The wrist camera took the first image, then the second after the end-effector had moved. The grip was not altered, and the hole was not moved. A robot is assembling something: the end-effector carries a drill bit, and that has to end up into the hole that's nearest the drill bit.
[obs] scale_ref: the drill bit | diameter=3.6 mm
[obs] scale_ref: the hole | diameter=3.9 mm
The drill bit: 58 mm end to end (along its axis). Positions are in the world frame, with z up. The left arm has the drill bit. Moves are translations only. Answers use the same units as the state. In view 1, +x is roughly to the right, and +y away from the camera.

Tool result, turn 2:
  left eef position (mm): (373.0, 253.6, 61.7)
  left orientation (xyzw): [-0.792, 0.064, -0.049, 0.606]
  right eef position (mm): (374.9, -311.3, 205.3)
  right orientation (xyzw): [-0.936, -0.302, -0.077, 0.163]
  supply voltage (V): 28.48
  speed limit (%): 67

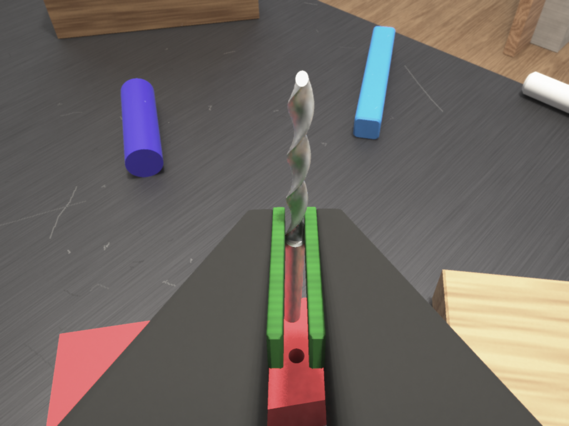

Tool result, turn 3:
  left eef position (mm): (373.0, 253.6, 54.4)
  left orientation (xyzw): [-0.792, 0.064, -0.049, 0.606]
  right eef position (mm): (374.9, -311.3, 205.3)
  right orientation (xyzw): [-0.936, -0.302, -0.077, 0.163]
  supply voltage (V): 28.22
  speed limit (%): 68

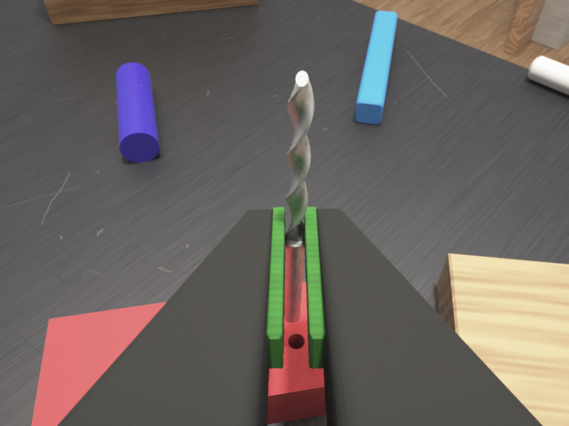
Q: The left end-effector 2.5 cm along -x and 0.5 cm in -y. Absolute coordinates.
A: (348.0, 248.6, 54.4)
